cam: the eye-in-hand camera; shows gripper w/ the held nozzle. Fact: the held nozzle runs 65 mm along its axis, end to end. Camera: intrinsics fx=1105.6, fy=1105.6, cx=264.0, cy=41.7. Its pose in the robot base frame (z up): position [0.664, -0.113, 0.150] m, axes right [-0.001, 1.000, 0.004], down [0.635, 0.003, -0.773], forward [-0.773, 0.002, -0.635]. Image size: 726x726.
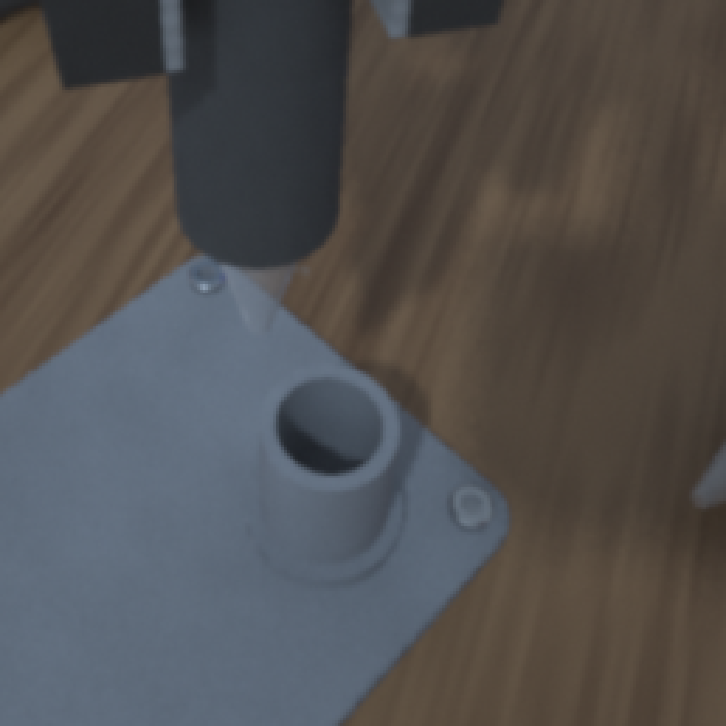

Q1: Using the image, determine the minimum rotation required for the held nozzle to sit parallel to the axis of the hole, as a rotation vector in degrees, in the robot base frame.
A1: [0, 1, 0]
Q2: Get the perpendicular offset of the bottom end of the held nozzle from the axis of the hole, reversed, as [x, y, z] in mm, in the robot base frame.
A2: [-5.3, 8.8, 0.0]
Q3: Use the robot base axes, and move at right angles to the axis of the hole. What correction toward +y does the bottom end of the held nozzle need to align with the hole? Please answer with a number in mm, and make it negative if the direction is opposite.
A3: 9
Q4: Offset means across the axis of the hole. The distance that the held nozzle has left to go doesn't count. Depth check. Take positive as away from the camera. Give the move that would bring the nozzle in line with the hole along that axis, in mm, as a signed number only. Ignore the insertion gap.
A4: +6
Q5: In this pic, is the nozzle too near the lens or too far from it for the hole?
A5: Too near
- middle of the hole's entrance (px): (329, 424)
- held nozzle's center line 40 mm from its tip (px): (257, 28)
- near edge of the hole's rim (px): (328, 475)
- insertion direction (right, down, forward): [0.00, 0.77, 0.63]
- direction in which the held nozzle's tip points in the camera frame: [0.00, 0.78, 0.62]
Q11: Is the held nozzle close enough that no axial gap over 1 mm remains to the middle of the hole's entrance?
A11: no
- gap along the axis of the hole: 27 mm
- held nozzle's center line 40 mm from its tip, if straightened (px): (258, 34)
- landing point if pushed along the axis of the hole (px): (258, 463)
